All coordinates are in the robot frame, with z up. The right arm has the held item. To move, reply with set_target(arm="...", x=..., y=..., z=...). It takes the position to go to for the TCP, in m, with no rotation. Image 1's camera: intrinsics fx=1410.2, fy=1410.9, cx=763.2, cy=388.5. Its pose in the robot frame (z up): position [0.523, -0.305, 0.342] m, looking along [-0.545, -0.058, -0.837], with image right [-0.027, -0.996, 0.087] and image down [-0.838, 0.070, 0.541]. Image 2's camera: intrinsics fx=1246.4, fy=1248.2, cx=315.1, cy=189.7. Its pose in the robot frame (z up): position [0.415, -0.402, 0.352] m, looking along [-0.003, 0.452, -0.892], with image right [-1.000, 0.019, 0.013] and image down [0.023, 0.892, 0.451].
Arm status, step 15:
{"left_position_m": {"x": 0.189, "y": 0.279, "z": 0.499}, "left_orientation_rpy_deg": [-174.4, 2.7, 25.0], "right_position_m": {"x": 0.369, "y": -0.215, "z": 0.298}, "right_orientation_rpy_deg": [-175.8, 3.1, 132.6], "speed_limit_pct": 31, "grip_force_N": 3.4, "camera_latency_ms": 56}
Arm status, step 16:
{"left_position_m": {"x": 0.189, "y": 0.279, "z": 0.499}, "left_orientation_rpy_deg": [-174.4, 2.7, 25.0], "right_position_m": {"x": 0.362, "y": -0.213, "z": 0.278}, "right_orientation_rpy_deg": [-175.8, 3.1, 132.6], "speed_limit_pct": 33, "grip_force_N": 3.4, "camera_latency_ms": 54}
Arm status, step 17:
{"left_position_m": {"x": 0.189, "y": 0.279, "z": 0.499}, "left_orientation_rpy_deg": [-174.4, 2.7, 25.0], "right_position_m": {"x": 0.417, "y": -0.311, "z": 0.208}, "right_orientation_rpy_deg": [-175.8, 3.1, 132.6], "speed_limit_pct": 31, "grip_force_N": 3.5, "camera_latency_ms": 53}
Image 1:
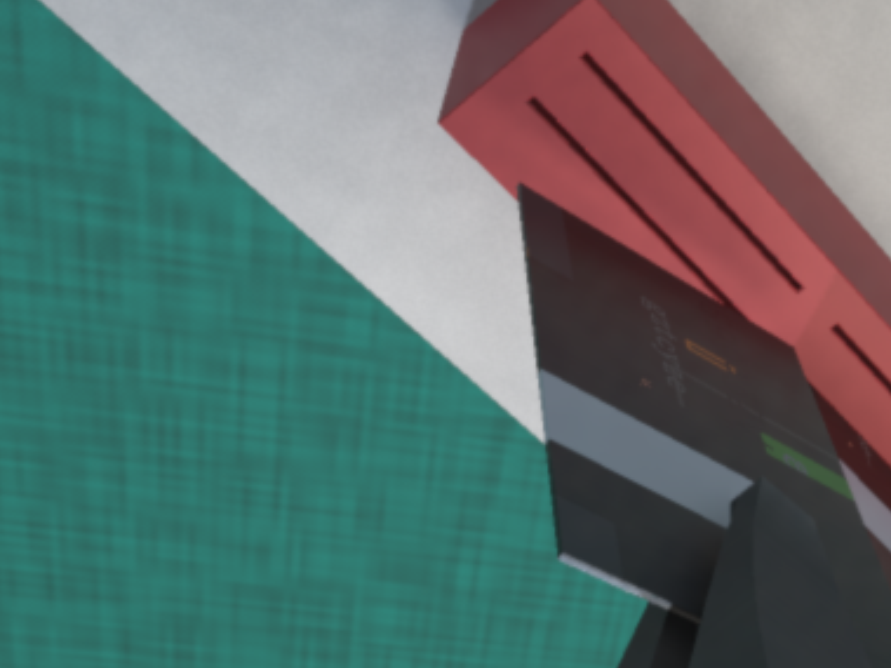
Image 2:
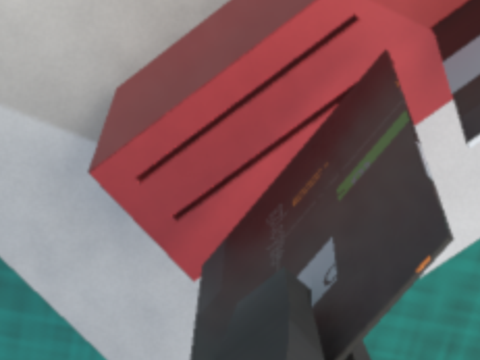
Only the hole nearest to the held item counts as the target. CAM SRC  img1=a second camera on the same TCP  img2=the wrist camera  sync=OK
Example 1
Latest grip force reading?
3.5 N

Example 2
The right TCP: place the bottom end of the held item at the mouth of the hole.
set_target(arm="right", x=0.420, y=-0.309, z=0.195)

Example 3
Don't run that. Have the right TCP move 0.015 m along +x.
set_target(arm="right", x=0.432, y=-0.311, z=0.208)
